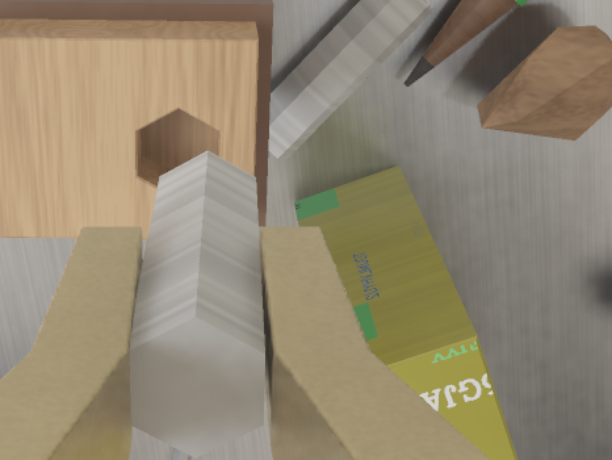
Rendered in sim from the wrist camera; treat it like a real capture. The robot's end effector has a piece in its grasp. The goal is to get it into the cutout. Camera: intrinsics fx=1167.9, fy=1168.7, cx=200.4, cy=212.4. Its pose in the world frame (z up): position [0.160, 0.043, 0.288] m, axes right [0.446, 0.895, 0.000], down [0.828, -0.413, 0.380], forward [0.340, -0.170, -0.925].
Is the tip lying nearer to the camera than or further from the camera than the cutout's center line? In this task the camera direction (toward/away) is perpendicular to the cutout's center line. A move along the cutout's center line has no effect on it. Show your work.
Tip at (207,203), cutout at (178,154)
Gap along the axis ≈ 37.3 mm
Pushed straight in, it lands at (206,120)
Its miss has a component of 34.5 px nearer to the camera
Scale that way ≈ 5.61 px/mm
Offset = 34.5 / 5.61 = 6.1 mm
Answer: Nearer

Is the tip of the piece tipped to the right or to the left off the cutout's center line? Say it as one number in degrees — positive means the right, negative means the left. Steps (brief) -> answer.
Tip at (207,203)
50 mm back along its center line: (196,374)
If it were straight, that would be at (210,391)
The difference has a component of 14.5 px to the left
At about 10.11 px/mm, that's 14.5 / 10.11 = 1.4 mm
Its tail end leans asin(1.4 / 50) = 2° that way, so its tip points to the right
Answer: 2

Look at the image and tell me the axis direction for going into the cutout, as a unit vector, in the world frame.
[0.00, 0.00, -1.00]

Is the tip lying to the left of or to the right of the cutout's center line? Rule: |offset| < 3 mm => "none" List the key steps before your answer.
Tip at (207,203), cutout at (178,154)
Gap along the axis ≈ 37.3 mm
Pushed straight in, it lands at (206,120)
Its miss has a component of 27.1 px to the right
Scale that way ≈ 5.91 px/mm
Offset = 27.1 / 5.91 = 4.6 mm
Answer: Right

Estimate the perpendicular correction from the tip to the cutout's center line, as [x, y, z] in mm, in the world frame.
[3.3, -6.9, 0.0]

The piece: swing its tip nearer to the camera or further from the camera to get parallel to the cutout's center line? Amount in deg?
Nearer, 2°

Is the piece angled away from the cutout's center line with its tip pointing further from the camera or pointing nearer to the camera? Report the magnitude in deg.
Further, 2°

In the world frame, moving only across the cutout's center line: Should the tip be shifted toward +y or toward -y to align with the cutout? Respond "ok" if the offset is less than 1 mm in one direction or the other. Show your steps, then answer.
Move to the right ≈ -4.6 mm, along [0.47, 0.88, 0.00]
Move further from the camera ≈ 6.1 mm, along [0.88, -0.47, 0.00]
y: -4.6 × 0.88 + 6.1 × -0.47 = -6.9 mm
Answer: -y

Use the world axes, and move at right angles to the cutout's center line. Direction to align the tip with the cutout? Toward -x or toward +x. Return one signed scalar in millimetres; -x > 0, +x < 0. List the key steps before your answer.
Move to the right ≈ -4.6 mm, along [0.47, 0.88, 0.00]
Move further from the camera ≈ 6.1 mm, along [0.88, -0.47, 0.00]
x: -4.6 × 0.47 + 6.1 × 0.88 = 3.2 mm
Answer: -3.2
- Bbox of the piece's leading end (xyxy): [159, 153, 256, 251]
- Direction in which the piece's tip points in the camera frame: [0.03, -0.34, 0.94]
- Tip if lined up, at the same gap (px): (174,243)
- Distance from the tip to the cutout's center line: 7.7 mm
